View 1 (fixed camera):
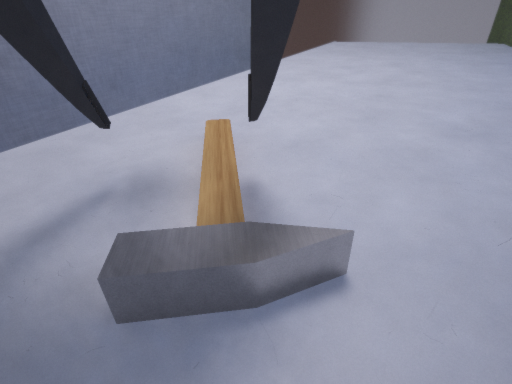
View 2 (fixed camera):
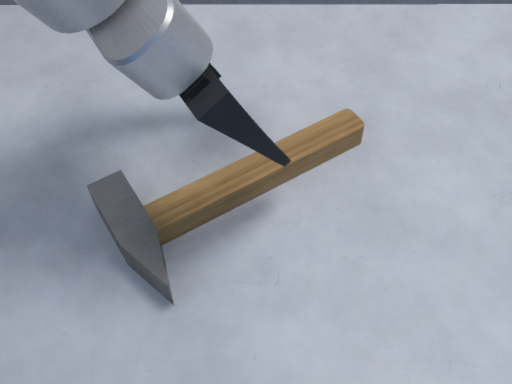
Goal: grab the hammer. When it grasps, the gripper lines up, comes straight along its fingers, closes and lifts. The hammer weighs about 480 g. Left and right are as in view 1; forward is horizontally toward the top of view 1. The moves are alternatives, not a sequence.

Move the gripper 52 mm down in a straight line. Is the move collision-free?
No.

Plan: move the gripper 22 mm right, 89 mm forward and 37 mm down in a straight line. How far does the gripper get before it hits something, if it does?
All the way
